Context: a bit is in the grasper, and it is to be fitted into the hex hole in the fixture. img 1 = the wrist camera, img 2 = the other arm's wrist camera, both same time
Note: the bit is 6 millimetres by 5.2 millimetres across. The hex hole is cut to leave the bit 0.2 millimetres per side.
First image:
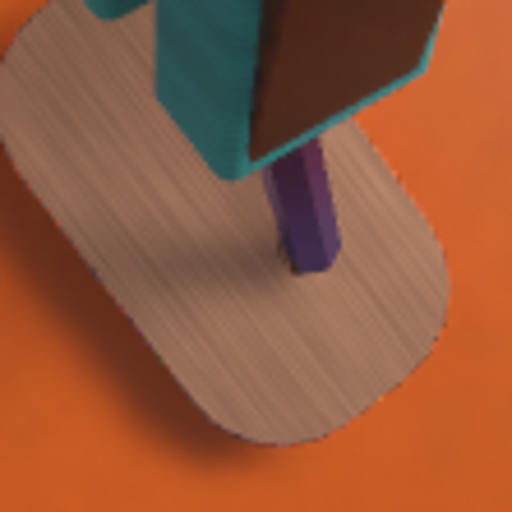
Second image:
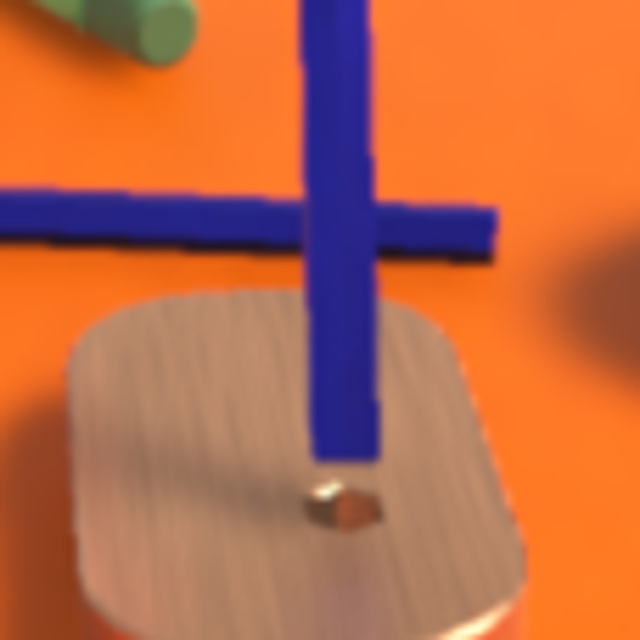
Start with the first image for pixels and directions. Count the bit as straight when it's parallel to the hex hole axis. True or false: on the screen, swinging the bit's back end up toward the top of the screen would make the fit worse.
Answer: True
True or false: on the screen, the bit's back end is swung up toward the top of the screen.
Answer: True
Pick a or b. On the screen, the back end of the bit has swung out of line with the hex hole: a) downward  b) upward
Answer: b
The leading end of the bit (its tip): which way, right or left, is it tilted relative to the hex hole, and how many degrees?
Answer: Right, 15°
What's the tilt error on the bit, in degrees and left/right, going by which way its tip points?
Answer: 15° right
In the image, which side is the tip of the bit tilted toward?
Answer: Right
